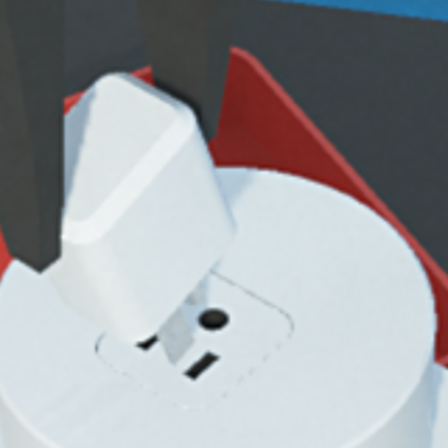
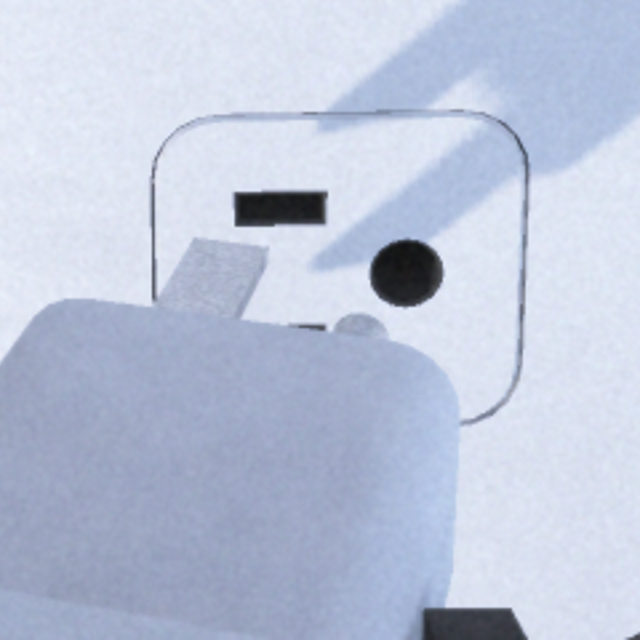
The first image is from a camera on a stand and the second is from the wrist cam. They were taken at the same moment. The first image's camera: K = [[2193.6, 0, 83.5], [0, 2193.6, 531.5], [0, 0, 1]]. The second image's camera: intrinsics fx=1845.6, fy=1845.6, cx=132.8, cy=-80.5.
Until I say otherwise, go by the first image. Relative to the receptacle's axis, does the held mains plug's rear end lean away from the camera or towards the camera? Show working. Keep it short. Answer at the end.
If it were straight, the held mains plug would be seen about 45° from end-on
It's seen about 34° from end-on
Its rear end leans 45 - 34 = 11° towards the camera, so its tip points away from the camera
=> Towards
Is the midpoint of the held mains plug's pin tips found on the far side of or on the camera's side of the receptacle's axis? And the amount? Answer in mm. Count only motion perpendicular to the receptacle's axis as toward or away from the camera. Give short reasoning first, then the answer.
The first image: tip at (175, 317), receptacle at (194, 336)
The second image: tip at (291, 326), receptacle at (339, 274)
Let g be the gap along the axis, d the offset away from the first image's camera, and s the offset to the right in the first image
s ≈ -3.4 mm
In the first image it looks 3.8 mm out along the axis: 0.7 g + 0.72 d = 3.8
In the second image it looks 3.2 mm out along the axis: 0.45 g - 0.47 d + 0.76 s = 3.2
Solving: g = 9.1 mm, d = -3.6 mm
=> Camera's side, 3.6 mm
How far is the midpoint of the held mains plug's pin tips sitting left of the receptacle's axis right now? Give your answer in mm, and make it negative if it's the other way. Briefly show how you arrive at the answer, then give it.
Tip at (175, 317), receptacle at (194, 336)
Gap along the axis ≈ 9.2 mm
Pushed straight in, it lands at (178, 350)
Its miss has a component of 17.0 px left
Scale that way ≈ 5.05 px/mm
Offset = 17.0 / 5.05 = 3.4 mm
=> +3.4
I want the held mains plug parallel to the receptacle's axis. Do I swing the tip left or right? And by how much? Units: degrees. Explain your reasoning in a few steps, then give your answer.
Tip at (175, 317)
50 mm back along its center line: (106, 171)
If it were straight, that would be at (158, 118)
The difference has a component of 55.4 px left
At about 5.69 px/mm, that's 55.4 / 5.69 = 9.7 mm
Its rear end leans asin(9.7 / 50) = 11° that way, so its tip points right
=> Left, 11 degrees
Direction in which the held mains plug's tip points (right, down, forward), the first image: [0.28, 0.43, 0.86]
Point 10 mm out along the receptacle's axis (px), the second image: (352, 328)
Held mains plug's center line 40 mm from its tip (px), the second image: (160, 622)
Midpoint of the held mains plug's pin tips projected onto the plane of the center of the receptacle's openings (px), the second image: (282, 276)
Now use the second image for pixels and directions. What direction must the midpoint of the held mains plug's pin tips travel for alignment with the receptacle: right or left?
Right
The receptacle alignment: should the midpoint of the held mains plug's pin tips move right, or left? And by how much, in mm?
Right, 4.9 mm
